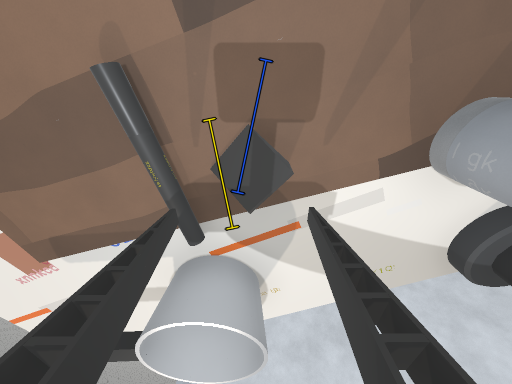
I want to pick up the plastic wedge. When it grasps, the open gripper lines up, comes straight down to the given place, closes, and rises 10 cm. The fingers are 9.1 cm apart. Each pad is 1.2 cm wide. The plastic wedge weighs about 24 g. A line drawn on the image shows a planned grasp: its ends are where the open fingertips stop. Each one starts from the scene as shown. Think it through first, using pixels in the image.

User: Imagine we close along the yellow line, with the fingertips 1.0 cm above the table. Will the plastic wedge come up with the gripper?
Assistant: Open fingertips: (209, 119) and (232, 227)
Way in: clear.
The fingers overlap it by 0.4 cm from their tips.
They meet a corner or a slope.
That's too steep for friction to hold.
Answer: No

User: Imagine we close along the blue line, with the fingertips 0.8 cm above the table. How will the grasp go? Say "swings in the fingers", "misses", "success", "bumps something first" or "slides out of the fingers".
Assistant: Open fingertips: (237, 192) and (266, 60)
Way in: a finger hits the plastic wedge at (243, 205).
Answer: bumps something first
